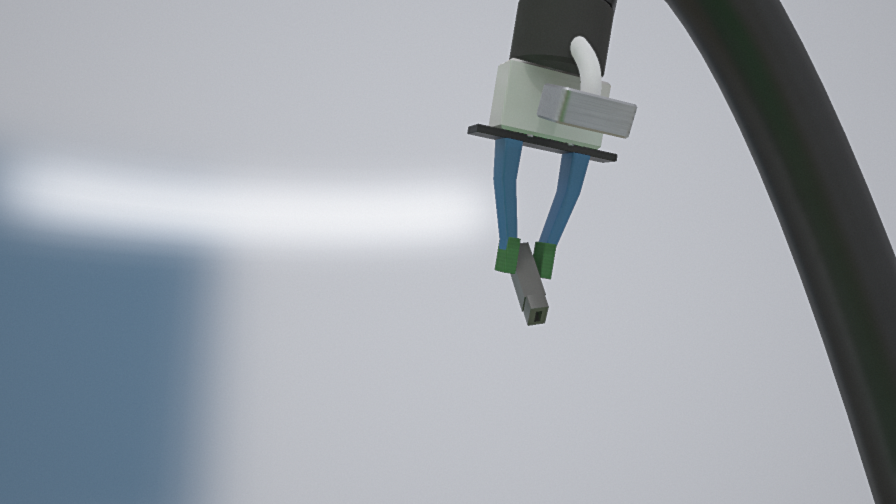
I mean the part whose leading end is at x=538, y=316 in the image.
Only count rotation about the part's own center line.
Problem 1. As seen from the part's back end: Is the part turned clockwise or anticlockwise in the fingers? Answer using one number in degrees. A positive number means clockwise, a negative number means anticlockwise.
19
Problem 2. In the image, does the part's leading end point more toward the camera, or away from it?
toward
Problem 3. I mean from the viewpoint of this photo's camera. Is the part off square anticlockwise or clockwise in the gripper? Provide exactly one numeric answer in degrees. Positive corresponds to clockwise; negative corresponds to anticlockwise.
-19
